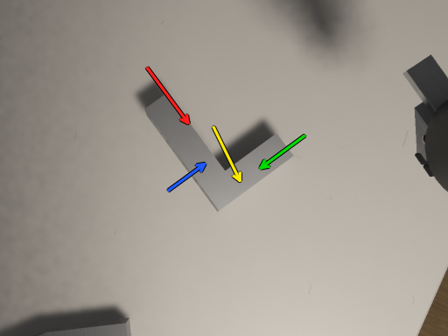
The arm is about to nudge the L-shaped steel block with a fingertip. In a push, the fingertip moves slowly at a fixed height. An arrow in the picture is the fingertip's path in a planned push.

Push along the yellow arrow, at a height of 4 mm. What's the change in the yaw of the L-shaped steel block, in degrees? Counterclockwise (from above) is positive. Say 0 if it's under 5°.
-11
